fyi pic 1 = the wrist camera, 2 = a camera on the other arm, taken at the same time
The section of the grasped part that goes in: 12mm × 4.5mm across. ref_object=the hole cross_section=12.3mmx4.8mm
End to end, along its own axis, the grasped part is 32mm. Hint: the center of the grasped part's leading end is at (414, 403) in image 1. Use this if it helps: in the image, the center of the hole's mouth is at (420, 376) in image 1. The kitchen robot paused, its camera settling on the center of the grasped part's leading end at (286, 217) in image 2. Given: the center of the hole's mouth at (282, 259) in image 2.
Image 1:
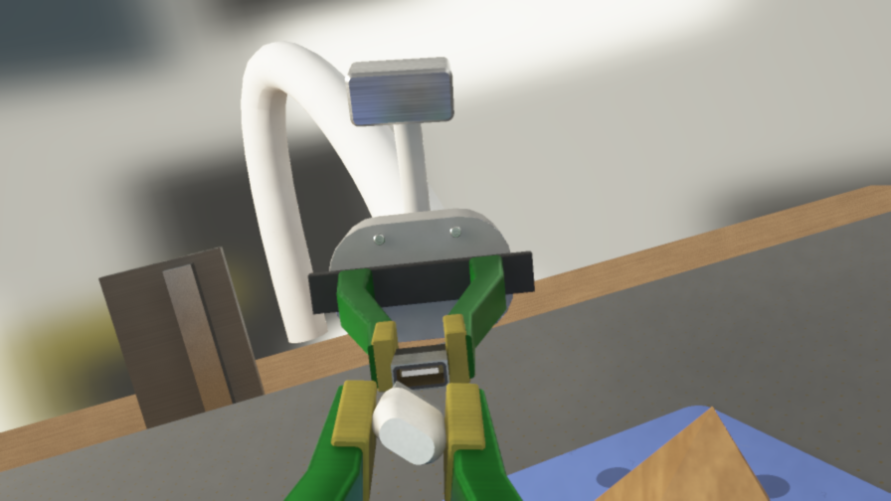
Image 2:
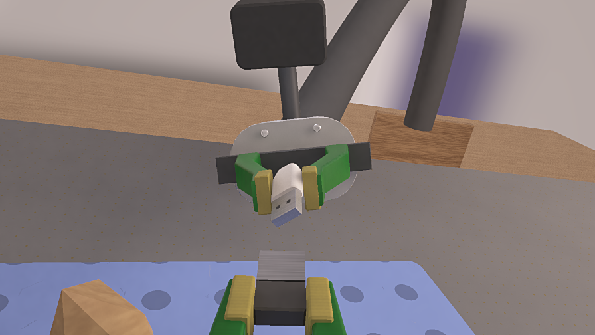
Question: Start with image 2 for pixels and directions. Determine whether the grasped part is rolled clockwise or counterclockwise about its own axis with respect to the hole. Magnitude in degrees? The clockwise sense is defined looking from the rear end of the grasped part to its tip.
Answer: 37.6° clockwise
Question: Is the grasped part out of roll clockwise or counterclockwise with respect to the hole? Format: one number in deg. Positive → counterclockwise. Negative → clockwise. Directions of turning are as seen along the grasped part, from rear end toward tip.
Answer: -37.6
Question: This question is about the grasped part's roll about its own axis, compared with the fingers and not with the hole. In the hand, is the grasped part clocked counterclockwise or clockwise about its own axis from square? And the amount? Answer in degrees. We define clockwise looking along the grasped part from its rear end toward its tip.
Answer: 29.8° clockwise
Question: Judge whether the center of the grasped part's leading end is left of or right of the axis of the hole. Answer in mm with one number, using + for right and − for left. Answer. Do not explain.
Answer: 1
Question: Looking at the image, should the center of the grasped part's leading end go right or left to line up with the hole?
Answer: Left
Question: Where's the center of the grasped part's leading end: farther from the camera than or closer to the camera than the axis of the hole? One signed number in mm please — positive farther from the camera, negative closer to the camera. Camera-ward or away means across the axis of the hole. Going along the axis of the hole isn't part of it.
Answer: 1
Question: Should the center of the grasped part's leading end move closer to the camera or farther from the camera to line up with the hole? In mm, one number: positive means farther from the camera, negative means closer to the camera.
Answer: -1
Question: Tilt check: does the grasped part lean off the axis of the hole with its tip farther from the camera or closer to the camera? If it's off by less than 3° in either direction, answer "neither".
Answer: Farther
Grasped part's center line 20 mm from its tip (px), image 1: (410, 424)
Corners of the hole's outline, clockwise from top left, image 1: (396, 369), (442, 364), (444, 382), (397, 387)
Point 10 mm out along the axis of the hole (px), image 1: (419, 385)
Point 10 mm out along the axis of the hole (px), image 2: (282, 239)
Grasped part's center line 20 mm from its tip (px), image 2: (287, 186)
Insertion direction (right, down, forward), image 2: [0.00, 0.49, -0.87]
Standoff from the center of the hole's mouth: 23 mm
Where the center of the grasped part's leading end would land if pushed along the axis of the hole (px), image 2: (284, 260)
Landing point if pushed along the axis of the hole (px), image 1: (417, 378)
